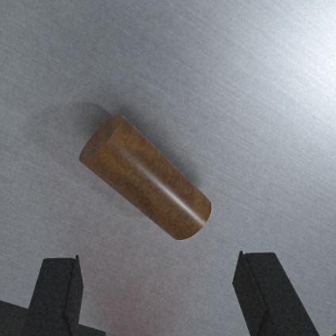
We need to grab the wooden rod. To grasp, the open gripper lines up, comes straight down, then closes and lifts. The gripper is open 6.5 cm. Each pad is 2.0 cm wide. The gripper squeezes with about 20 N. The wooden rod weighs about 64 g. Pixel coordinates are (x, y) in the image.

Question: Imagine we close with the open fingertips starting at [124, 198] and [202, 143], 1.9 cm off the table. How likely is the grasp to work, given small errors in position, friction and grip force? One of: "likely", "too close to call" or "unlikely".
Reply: likely
